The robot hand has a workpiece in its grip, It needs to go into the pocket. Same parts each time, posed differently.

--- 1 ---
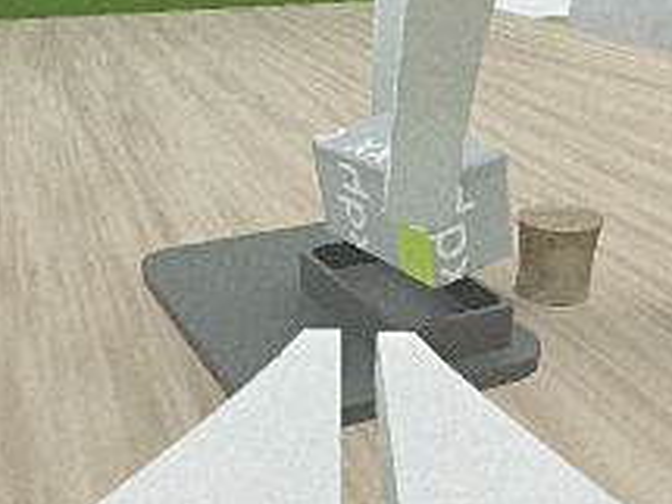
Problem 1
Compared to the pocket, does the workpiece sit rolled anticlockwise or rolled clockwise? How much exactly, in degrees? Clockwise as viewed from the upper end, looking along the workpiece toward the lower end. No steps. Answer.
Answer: 6 deg anticlockwise
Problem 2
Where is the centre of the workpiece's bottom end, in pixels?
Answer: (414, 241)
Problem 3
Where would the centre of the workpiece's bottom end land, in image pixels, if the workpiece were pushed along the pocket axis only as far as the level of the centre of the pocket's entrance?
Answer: (413, 283)
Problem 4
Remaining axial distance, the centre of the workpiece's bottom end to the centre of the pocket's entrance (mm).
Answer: 11.3 mm

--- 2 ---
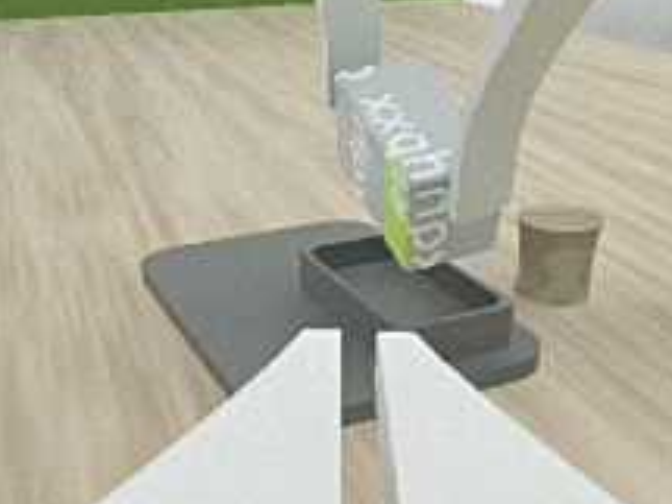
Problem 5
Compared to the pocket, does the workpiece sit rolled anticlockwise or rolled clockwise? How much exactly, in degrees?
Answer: 7 deg clockwise
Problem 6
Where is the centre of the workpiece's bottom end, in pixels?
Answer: (412, 201)
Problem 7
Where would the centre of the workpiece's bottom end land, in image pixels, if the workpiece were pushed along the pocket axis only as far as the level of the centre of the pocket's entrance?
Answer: (409, 273)
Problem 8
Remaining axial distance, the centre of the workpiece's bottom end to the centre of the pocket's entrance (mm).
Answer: 19.3 mm

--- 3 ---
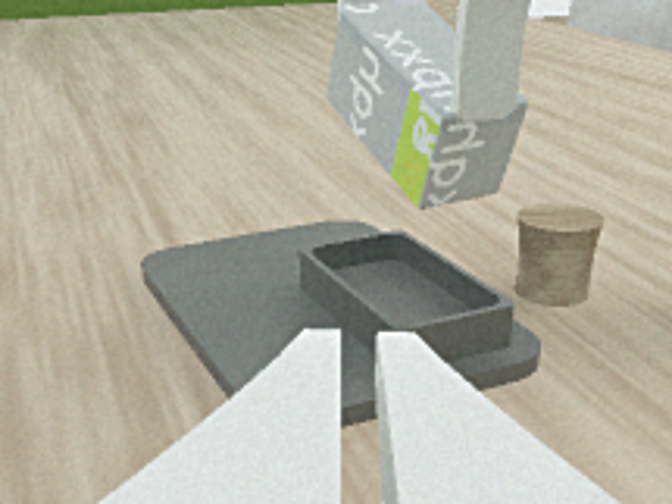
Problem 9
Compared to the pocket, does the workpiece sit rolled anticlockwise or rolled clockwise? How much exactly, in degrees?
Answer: 3 deg anticlockwise
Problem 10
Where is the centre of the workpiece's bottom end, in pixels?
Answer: (408, 144)
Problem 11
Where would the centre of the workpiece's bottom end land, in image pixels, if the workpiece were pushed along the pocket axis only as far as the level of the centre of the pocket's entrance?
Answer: (404, 265)
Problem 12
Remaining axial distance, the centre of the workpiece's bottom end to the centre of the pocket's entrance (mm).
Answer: 32.1 mm

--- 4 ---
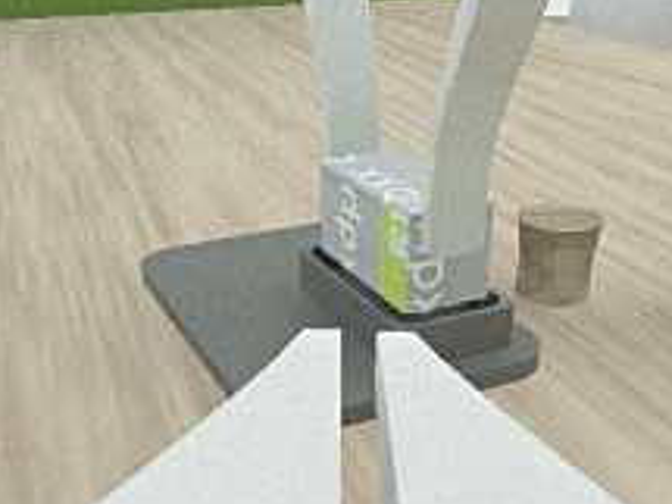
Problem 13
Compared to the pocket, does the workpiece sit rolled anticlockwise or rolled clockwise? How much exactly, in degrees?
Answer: 0 deg
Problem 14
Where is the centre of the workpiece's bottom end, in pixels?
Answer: (399, 272)
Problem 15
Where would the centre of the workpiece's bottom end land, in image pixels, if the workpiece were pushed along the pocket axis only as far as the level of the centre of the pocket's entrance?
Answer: (399, 273)
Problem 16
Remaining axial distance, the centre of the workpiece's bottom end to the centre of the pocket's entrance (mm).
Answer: 0.5 mm

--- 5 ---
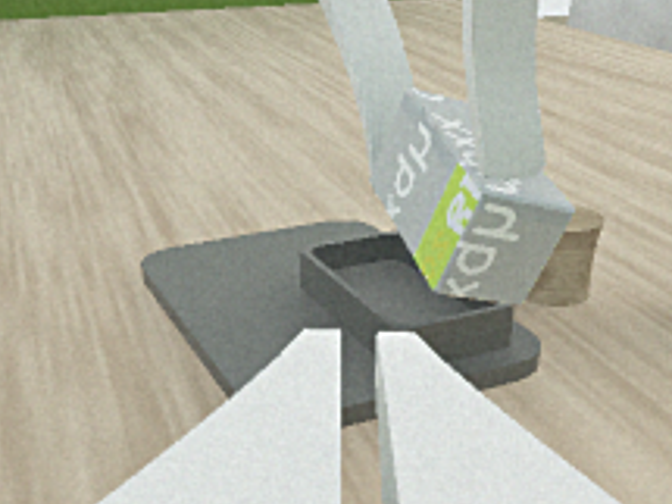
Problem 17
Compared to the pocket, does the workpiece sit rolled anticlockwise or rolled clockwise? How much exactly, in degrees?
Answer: 8 deg clockwise
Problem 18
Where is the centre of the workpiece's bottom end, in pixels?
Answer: (440, 239)
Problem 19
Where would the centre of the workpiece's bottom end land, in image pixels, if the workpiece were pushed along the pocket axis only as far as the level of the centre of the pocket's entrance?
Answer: (437, 301)
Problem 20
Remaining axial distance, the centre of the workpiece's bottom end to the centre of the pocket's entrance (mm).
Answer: 15.8 mm

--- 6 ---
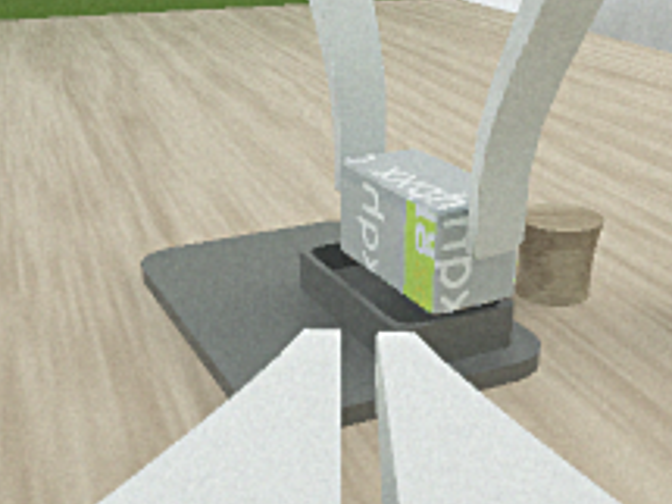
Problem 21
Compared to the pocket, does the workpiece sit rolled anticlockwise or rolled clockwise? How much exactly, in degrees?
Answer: 1 deg anticlockwise
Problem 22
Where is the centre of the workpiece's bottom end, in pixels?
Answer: (422, 272)
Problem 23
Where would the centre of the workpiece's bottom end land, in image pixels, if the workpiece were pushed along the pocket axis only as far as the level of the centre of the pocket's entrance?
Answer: (422, 278)
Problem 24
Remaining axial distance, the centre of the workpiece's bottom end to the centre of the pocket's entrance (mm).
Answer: 1.6 mm

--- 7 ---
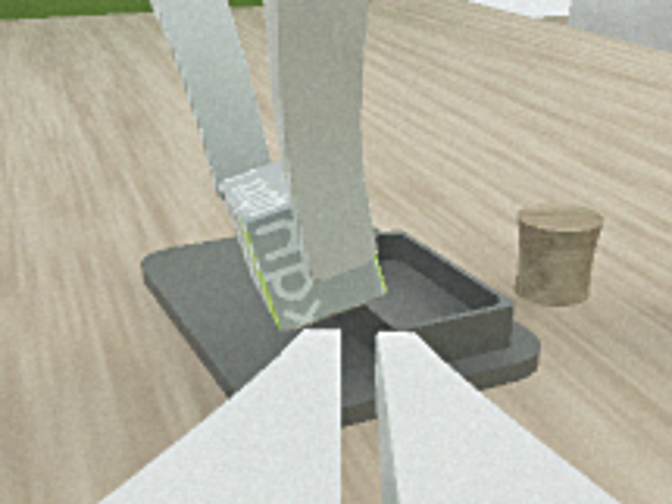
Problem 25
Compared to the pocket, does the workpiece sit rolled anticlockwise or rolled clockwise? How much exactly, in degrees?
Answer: 12 deg clockwise
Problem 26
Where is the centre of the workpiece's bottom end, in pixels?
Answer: (313, 284)
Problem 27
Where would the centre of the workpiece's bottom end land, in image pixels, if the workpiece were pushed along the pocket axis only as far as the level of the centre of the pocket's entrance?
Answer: (313, 317)
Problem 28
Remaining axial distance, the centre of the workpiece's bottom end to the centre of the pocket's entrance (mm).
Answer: 8.3 mm

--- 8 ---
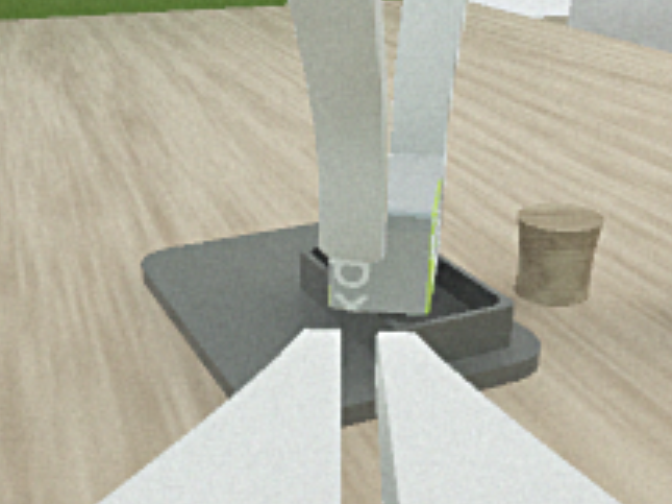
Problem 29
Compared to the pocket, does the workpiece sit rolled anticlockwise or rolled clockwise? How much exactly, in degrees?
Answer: 35 deg clockwise
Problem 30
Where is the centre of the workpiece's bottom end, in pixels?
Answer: (388, 274)
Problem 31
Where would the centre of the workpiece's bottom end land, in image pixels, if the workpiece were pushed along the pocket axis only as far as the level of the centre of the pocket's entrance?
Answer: (388, 277)
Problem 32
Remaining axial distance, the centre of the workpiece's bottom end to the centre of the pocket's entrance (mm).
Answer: 0.8 mm
